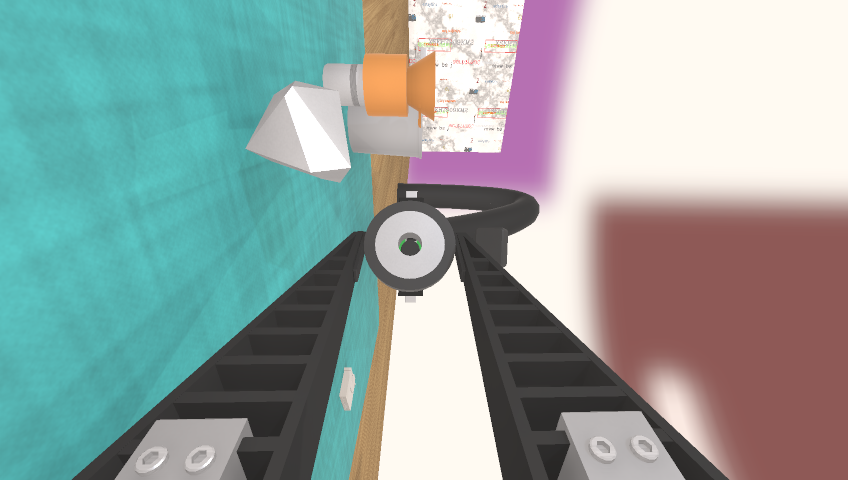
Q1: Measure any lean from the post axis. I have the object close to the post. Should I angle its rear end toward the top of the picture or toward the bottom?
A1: Bottom
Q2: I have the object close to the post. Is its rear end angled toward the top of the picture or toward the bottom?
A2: Top
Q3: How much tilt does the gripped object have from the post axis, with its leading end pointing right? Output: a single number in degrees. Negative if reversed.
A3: 0
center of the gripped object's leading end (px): (410, 248)
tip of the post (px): (410, 248)
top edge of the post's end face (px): (410, 239)
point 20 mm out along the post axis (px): (410, 246)
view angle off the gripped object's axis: 12°
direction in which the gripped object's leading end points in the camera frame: [-0.05, 0.23, 0.97]
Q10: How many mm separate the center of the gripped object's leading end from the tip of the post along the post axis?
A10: Unclear from nearly end-on: probably 1 to 20 mm. A look from the side would help.
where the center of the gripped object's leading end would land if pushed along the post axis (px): (410, 249)
